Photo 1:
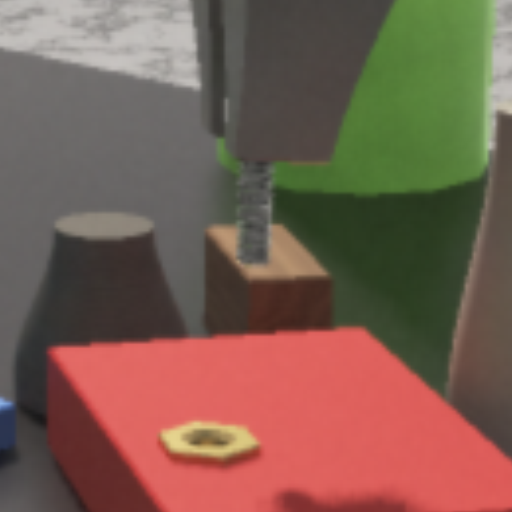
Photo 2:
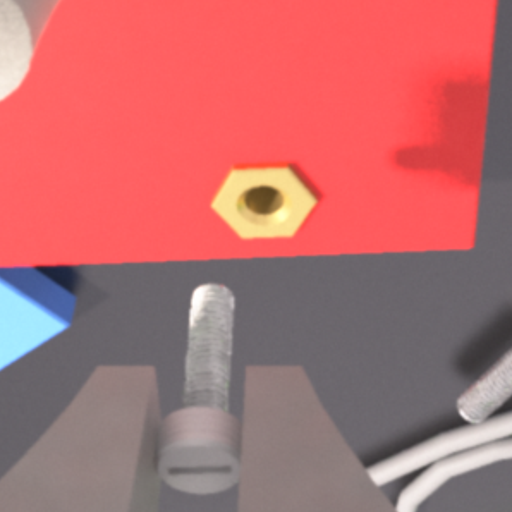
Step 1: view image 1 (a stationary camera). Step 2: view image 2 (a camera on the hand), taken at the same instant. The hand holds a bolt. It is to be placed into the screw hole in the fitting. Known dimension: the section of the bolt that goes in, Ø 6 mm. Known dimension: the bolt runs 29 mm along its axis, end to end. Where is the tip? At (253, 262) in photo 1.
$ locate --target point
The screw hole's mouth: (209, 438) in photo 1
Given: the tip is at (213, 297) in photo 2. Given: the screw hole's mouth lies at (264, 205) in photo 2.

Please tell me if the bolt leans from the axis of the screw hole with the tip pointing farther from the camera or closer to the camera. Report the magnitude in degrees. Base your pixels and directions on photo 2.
farther, 1 deg

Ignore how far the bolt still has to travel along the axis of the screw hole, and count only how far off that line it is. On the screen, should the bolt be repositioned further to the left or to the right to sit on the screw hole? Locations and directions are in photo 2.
It should be repositioned further to the right.

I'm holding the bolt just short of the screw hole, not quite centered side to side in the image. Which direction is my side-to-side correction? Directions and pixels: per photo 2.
Rightward.

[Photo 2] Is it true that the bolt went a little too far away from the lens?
No
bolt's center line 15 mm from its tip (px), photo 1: (256, 176)
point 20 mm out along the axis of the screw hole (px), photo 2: (261, 292)
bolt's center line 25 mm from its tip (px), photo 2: (201, 443)
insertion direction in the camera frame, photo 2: [0.00, -0.68, 0.73]
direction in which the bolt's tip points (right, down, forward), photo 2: [0.00, -0.67, 0.75]
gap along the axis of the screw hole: 29.1 mm
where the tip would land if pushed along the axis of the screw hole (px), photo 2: (223, 166)
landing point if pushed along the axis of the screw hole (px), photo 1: (250, 423)
